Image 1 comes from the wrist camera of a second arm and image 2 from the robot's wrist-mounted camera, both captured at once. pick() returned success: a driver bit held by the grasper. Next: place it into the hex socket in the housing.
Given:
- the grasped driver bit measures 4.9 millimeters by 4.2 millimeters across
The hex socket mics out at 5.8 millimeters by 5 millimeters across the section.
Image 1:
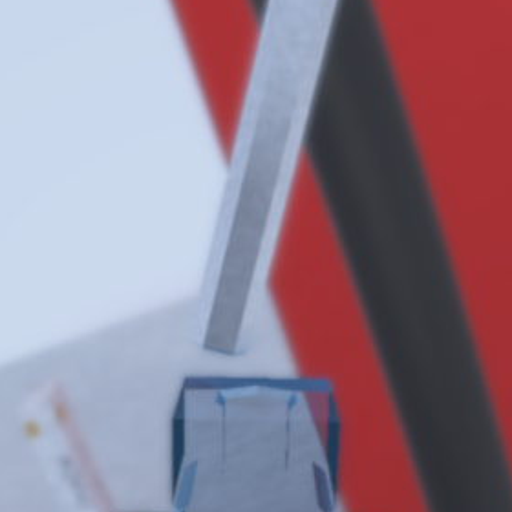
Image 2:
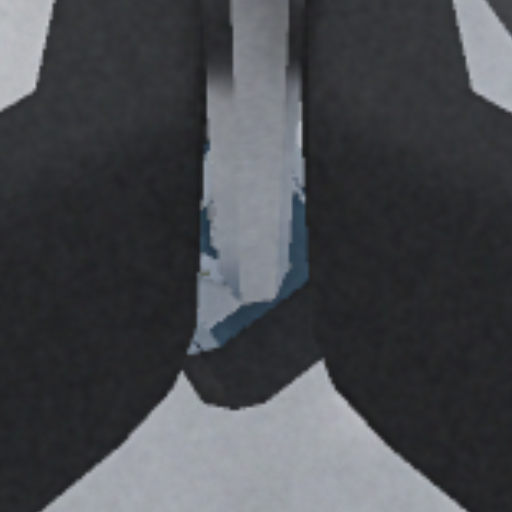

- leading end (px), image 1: (217, 349)
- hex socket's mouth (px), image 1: (256, 396)
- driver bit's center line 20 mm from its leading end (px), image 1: (281, 88)
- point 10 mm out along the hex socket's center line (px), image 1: (259, 266)
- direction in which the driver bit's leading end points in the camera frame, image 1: [-0.24, 0.95, 0.21]
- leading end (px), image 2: (253, 272)
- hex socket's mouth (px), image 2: (244, 221)
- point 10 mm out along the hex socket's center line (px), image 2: (272, 204)
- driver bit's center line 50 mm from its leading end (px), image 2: (253, 25)
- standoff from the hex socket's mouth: 3.2 mm
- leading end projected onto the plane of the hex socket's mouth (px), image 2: (245, 275)
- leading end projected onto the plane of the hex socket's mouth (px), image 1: (216, 388)
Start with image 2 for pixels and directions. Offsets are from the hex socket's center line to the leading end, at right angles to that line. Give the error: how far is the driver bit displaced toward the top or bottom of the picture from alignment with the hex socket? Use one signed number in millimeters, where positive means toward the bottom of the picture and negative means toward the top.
+3.8 mm
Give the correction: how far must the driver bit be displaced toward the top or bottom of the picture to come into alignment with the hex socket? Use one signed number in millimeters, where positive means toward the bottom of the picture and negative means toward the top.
-3.8 mm
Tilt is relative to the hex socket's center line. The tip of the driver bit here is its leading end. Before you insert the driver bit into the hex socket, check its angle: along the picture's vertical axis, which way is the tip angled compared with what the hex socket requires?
Down
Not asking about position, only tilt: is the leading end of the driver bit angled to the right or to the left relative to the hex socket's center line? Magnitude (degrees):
right, 11.0°
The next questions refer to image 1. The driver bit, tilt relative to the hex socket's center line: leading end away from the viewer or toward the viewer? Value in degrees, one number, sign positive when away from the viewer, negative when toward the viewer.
-4.2
